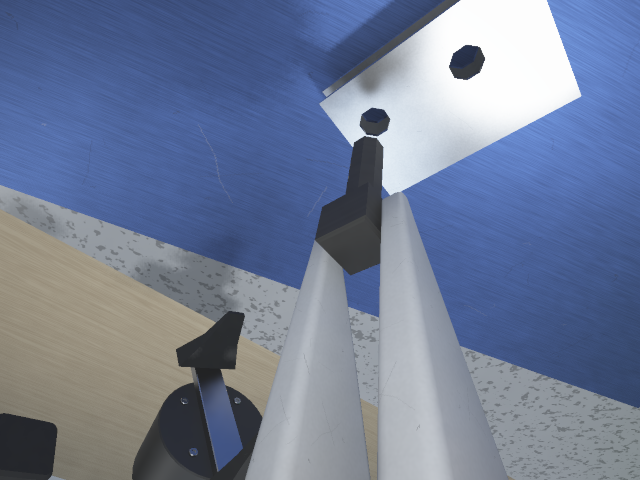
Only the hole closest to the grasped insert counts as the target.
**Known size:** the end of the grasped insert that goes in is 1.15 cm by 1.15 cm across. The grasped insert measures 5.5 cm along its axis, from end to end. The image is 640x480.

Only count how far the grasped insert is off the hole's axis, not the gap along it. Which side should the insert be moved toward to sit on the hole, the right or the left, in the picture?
right

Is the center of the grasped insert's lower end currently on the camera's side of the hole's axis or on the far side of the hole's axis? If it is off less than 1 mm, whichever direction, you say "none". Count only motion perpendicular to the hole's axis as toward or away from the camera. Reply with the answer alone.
Camera's side

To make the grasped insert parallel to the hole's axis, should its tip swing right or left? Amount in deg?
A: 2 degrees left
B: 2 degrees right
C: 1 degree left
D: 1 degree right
A

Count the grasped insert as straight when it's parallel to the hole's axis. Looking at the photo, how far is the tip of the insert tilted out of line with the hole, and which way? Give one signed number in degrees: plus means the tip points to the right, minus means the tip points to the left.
2°
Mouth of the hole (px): (374, 122)
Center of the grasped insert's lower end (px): (367, 150)
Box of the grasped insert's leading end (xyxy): [352, 136, 383, 163]
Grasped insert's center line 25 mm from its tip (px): (363, 188)
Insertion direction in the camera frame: [0.10, -0.66, 0.75]
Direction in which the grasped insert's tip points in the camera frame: [0.13, -0.67, 0.73]
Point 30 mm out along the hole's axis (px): (374, 155)
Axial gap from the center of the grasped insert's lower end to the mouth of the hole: 3.37 cm
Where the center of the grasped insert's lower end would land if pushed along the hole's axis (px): (369, 113)
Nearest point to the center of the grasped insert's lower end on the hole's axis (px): (374, 160)
